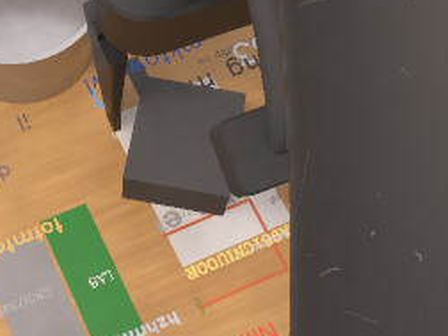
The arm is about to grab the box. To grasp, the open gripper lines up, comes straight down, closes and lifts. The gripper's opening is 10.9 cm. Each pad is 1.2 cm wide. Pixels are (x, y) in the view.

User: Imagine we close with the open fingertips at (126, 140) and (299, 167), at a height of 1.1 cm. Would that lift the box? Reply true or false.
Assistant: true
